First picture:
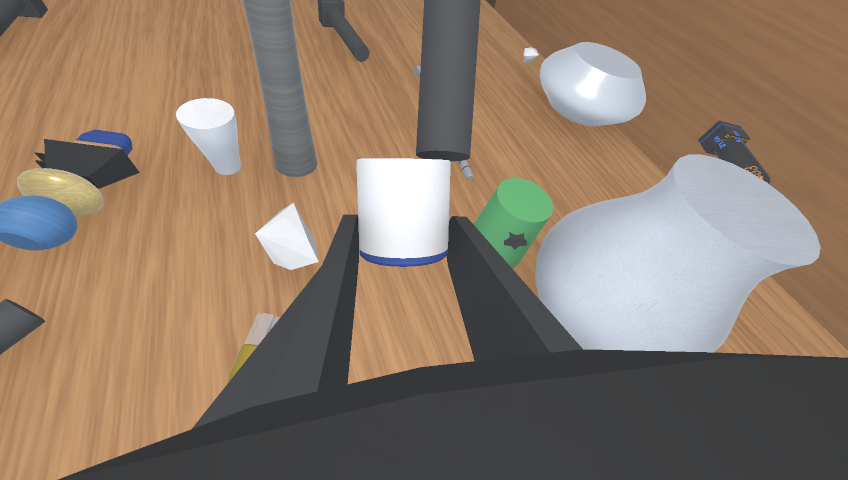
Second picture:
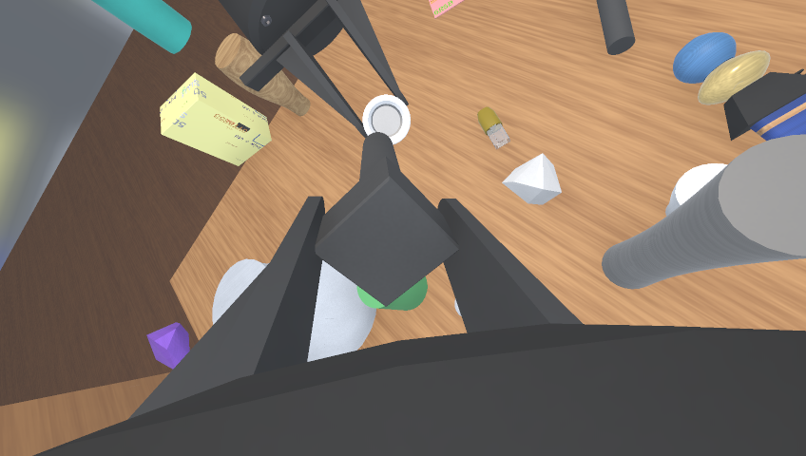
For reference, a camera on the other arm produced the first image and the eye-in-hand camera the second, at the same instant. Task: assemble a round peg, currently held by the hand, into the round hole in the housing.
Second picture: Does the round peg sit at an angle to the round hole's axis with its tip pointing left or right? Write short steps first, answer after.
Tip at x=378, y=147
50 mm back along its center line: x=381, y=179
If it were straight, that would be at x=375, y=159
The difference has a component of 5.0 px right
At about 2.83 px/mm, that's 5.0 / 2.83 = 1.8 mm
Its back end leans asin(1.8 / 50) = 2° that way, so its tip points left
=> Left

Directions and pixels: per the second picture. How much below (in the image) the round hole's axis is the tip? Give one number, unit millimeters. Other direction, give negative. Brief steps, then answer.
Tip at x=378, y=147, round hole at x=386, y=120
Gap along the axis ≈ 1.3 mm
Pushed straight in, it lands at x=378, y=147
Its miss has a component of 26.6 px toward the bottom of the picture
Scale that way ≈ 2.08 px/mm
Offset = 26.6 / 2.08 = 12.8 mm
=> +12.8

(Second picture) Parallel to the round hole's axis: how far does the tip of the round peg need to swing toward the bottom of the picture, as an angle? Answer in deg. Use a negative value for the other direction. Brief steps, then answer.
Tip at x=378, y=147
50 mm back along its center line: x=381, y=179
If it were straight, that would be at x=375, y=159
The difference has a component of 21.0 px toward the bottom of the picture
At about 2.85 px/mm, that's 21.0 / 2.85 = 7.4 mm
Its back end leans asin(7.4 / 50) = 9° that way, so its tip points toward the top of the picture
=> +9
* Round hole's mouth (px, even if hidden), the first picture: x=403, y=159
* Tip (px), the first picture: x=442, y=156
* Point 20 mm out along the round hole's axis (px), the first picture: x=403, y=74
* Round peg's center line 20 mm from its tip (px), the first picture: x=447, y=83
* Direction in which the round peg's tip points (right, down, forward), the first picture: [-0.06, 1.00, 0.08]
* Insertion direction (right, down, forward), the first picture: [-0.01, 0.98, 0.22]
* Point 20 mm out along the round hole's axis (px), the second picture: x=387, y=120
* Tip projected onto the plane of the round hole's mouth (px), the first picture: x=442, y=161
